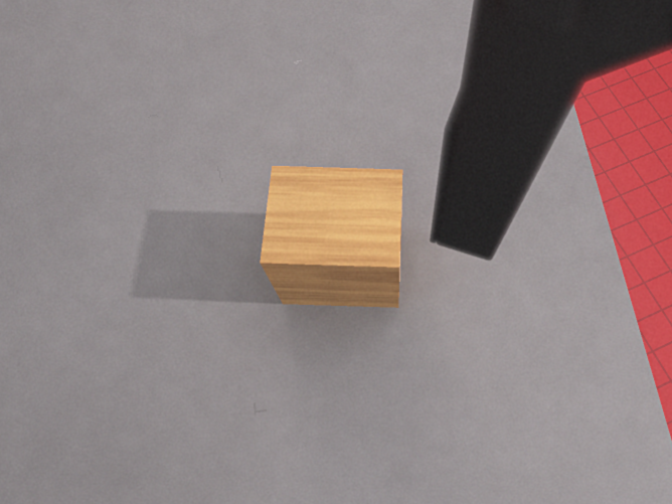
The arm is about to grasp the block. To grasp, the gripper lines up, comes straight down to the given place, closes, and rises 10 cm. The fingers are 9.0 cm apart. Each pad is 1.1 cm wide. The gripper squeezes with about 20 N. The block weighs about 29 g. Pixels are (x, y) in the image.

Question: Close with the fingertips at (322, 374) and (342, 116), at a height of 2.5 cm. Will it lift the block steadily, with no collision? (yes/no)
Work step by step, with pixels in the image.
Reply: Way in: clear.
The fingers overlap it by 1.1 cm from their tips.
Width at the pads: 3.2 cm
Once gripped, the pads press on it head-on.
Weight: about 29 g
Center of mass: (339, 240), 0.1 cm horizontally from the middle of where it's gripped
The pads can hold that.
Answer: yes
